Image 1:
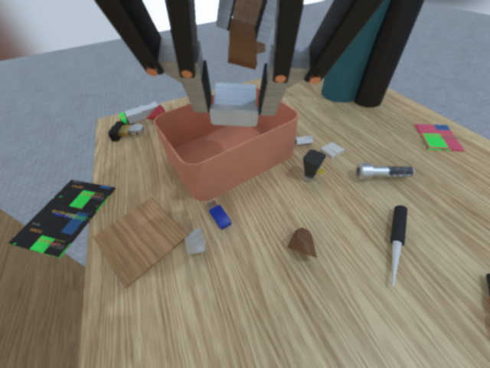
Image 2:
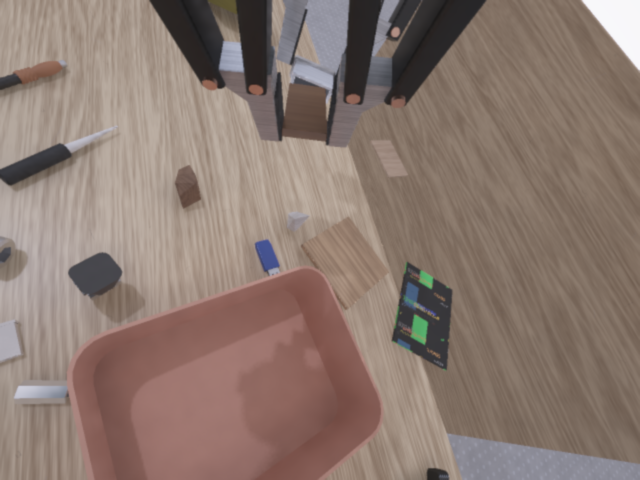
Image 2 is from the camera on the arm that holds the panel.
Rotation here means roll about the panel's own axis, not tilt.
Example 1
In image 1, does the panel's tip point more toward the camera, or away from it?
Toward
